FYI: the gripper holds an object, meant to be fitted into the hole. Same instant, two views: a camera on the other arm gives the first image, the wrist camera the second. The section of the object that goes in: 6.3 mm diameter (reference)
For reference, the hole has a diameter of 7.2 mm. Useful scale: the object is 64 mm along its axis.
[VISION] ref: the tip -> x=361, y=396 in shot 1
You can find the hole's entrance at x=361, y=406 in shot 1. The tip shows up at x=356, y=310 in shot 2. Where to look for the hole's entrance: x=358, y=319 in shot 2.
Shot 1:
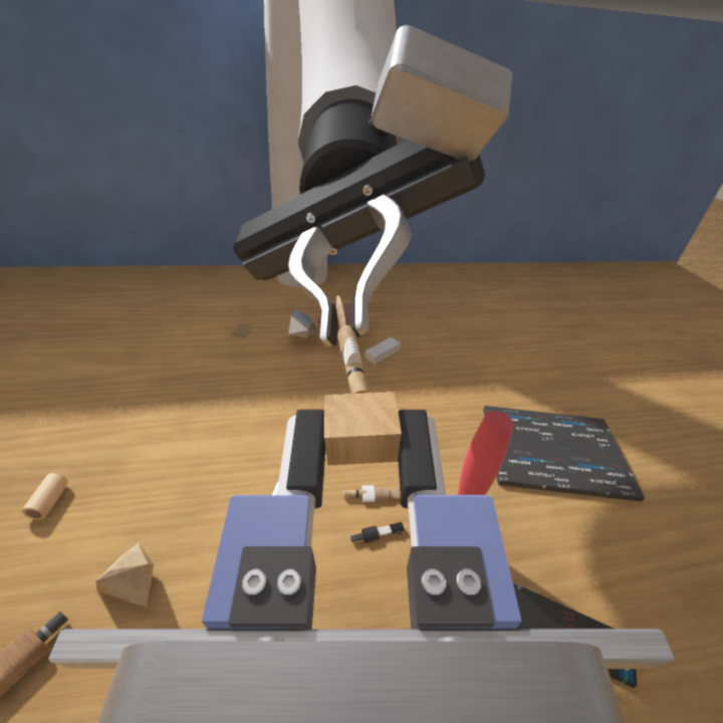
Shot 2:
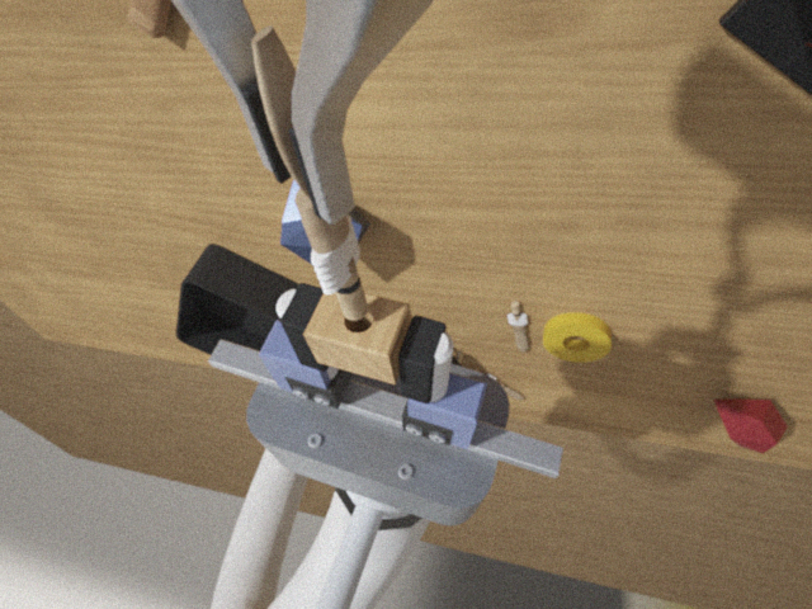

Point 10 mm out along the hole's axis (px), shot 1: x=360, y=384
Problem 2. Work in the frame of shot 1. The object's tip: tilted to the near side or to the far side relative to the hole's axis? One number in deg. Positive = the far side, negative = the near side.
-6
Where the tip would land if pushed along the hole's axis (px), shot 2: x=359, y=319
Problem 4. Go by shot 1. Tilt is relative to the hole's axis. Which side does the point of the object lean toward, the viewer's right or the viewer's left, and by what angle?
The viewer's right, 6°
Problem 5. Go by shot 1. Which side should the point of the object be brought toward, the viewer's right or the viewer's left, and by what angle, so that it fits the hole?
The viewer's left, 6°
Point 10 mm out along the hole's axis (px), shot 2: x=352, y=298
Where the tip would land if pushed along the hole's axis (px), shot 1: x=361, y=406
